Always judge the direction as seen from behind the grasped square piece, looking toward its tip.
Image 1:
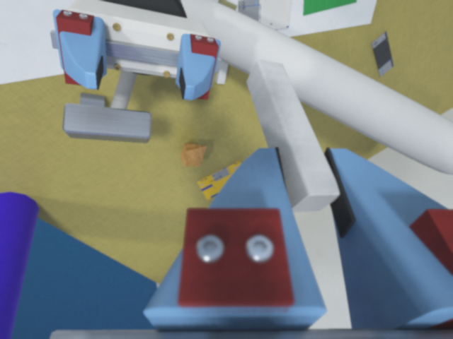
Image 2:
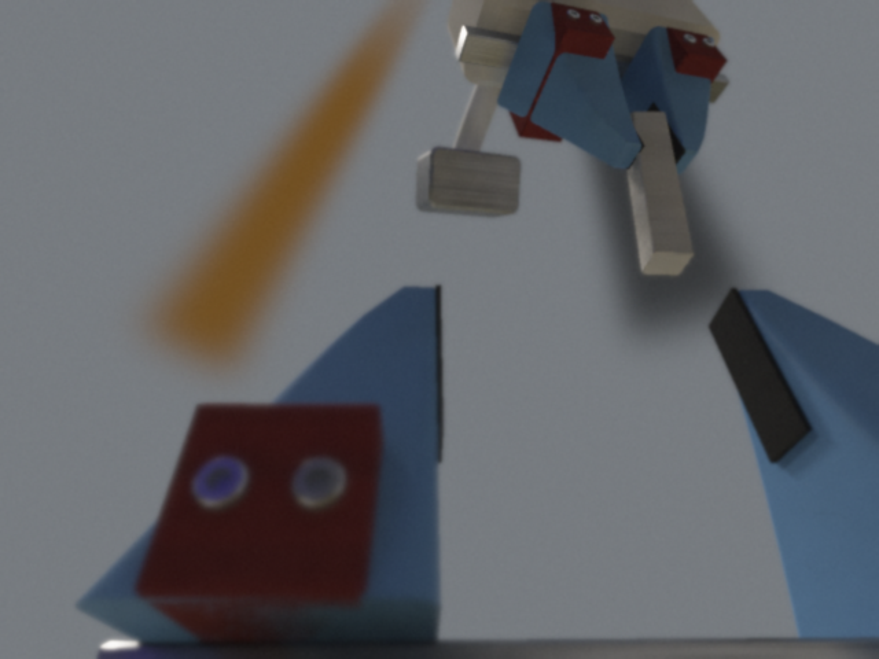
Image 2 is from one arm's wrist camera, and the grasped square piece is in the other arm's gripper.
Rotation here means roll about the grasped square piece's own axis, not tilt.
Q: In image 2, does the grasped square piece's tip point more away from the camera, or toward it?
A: Toward
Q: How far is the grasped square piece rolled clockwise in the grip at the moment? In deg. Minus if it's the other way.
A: 18
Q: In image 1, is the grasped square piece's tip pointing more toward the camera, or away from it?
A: Away
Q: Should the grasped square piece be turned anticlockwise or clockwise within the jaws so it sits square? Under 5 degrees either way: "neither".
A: Anticlockwise
